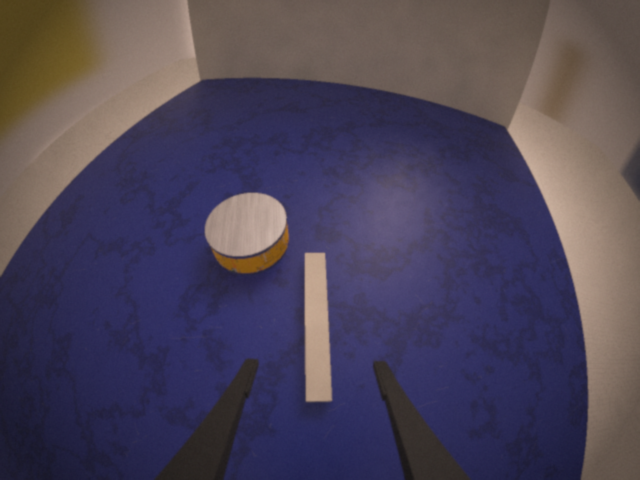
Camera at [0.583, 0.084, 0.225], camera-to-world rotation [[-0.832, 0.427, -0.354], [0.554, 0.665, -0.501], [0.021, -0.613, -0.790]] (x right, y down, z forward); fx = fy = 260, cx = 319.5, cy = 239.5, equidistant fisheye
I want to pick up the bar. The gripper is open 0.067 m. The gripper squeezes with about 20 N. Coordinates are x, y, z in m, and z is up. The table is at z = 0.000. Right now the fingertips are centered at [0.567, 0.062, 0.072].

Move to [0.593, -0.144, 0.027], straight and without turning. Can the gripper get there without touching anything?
No.

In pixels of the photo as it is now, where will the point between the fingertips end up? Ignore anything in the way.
[196, 216]

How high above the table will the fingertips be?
0.027 m

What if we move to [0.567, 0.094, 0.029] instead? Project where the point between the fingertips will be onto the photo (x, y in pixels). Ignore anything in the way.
[340, 409]
